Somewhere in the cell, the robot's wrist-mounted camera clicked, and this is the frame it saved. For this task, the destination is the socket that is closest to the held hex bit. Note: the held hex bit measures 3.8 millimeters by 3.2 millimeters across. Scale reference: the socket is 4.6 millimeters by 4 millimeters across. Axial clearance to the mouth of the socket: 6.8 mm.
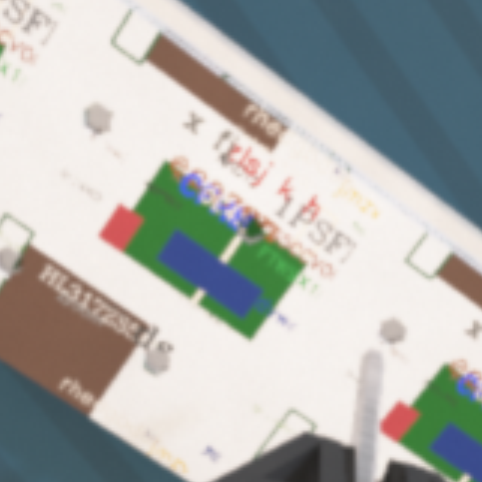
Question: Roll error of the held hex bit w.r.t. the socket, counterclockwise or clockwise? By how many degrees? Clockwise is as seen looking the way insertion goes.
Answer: Unclear from this view: probably between 4° counterclockwise and 35° counterclockwise. A closer look or another angle would help.

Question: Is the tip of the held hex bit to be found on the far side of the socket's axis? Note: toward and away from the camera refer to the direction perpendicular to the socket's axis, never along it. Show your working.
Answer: Tip at [373, 359], socket at [392, 332]
Gap along the axis ≈ 6.8 mm
Pushed straight in, it lands at [373, 344]
Its miss has a component of 12.4 px to the far side
Scale that way ≈ 6.14 px/mm
Offset = 12.4 / 6.14 = 2.0 mm
Answer: yes

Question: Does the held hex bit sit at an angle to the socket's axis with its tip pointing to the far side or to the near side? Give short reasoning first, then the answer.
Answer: If it were straight, the held hex bit would be seen about 19° from end-on
It's seen about 18° from end-on
Its rear end leans 19 - 18 = 1° to the near side, so its tip points to the far side
Answer: far side

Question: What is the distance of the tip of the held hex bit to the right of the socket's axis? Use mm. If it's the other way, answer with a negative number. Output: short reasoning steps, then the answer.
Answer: Tip at [373, 359], socket at [392, 332]
Gap along the axis ≈ 6.8 mm
Pushed straight in, it lands at [373, 344]
Its miss has a component of 19.3 px left
Scale that way ≈ 6.41 px/mm
Offset = 19.3 / 6.41 = 3.0 mm
Answer: -3.0

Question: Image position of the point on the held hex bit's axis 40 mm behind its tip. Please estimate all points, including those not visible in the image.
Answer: [362, 459]

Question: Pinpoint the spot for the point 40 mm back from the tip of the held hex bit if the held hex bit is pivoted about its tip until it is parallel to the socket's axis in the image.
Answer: [372, 467]

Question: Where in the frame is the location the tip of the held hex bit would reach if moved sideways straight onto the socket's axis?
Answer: [392, 346]

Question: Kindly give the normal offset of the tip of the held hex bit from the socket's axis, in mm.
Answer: 3.6 mm
